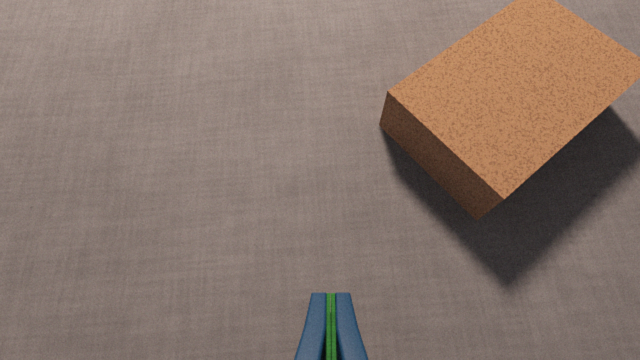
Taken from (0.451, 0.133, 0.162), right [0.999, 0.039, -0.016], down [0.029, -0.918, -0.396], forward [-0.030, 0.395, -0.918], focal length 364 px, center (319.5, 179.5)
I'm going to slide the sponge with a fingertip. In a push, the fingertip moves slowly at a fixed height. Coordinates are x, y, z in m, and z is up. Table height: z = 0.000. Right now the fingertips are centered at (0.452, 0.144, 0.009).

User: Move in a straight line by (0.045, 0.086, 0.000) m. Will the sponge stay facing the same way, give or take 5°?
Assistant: No.

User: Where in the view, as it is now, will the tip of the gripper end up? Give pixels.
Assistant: (428, 124)

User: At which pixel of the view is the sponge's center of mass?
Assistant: (506, 97)

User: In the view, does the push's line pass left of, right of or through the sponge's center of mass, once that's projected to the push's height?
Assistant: Left of it

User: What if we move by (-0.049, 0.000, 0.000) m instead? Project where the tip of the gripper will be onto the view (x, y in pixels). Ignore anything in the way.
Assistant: (208, 302)

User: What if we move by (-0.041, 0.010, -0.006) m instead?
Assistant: (234, 280)

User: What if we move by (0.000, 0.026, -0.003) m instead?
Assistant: (332, 245)
